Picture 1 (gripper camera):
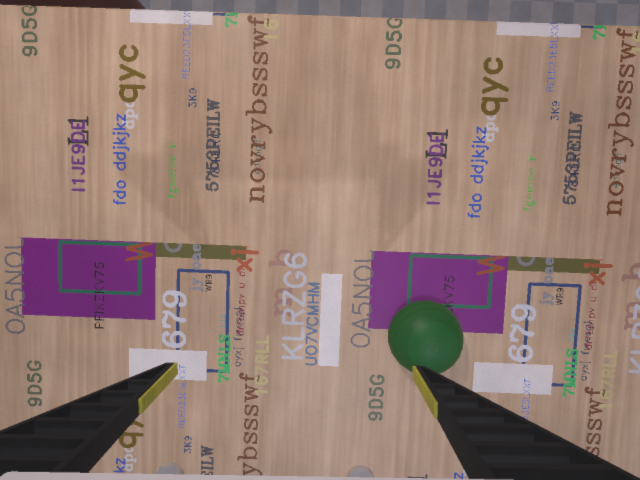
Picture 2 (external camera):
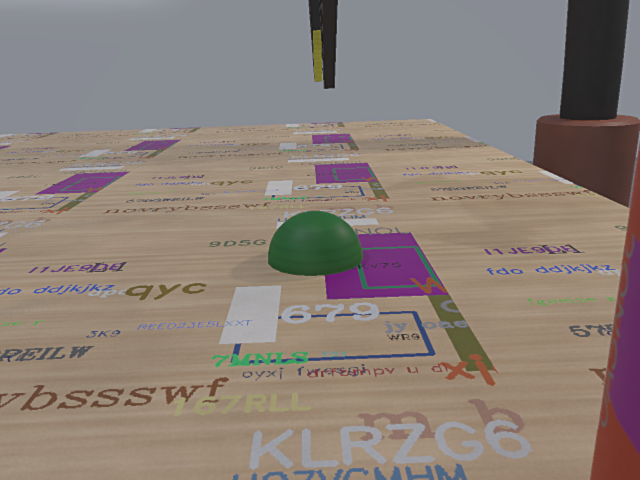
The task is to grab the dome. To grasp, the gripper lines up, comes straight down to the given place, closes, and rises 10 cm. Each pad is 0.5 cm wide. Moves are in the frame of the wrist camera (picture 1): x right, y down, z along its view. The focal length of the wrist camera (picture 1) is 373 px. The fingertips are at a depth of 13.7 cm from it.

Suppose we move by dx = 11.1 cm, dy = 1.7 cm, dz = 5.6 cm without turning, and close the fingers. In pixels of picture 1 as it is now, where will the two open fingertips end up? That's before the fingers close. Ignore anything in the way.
[433, 364] and [600, 367]

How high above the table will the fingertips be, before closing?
1.3 cm

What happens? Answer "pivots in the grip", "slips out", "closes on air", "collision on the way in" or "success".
collision on the way in

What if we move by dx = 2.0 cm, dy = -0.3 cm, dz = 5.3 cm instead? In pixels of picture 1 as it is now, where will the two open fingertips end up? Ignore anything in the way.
[256, 327] and [425, 329]

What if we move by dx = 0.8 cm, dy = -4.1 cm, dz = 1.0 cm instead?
[208, 256] and [427, 258]

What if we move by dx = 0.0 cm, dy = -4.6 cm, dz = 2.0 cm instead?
[195, 242] and [400, 244]

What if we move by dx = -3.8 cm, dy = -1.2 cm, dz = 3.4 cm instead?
[122, 315] and [310, 318]
